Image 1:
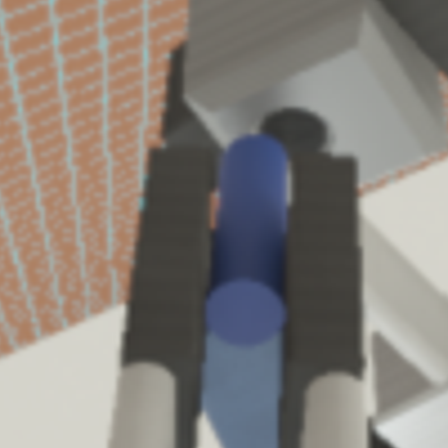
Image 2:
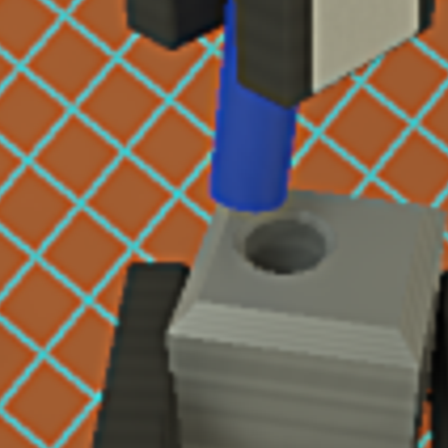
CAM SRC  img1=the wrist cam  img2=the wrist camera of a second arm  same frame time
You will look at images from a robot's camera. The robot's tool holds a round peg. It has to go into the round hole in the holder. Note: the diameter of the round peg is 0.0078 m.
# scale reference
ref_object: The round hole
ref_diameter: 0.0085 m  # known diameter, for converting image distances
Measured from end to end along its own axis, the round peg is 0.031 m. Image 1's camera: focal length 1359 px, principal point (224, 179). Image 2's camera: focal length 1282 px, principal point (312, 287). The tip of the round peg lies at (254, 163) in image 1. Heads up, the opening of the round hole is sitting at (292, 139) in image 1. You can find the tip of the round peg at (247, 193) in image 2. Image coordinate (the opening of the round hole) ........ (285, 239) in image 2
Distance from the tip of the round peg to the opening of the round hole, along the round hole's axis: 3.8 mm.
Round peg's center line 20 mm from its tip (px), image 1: (248, 252)
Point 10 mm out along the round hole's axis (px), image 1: (294, 196)
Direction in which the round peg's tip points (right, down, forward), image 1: [0.05, -0.48, 0.88]
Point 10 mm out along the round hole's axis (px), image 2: (284, 159)
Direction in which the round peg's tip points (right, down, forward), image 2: [-0.13, 0.85, 0.51]
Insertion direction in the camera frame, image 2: [-0.01, 0.74, 0.68]
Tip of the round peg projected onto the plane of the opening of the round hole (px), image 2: (248, 222)
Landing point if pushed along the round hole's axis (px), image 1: (254, 142)

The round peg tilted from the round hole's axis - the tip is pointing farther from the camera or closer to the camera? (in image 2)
Closer

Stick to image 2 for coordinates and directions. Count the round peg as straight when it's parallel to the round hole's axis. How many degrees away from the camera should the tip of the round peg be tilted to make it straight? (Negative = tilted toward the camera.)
11°

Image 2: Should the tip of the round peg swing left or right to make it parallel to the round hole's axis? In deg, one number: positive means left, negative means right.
-7

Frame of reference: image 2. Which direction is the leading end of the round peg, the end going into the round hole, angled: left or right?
left

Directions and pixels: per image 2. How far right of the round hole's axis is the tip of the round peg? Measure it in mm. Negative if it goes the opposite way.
-4

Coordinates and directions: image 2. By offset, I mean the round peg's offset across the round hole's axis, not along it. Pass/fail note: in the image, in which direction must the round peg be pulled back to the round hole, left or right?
Right

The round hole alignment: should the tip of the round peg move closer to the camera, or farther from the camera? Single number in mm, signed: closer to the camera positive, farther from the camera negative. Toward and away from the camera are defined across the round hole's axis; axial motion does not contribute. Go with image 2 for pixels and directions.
3

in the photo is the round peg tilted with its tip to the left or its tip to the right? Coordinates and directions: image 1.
right

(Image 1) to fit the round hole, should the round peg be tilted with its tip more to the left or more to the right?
left

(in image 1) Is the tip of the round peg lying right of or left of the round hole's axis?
Left
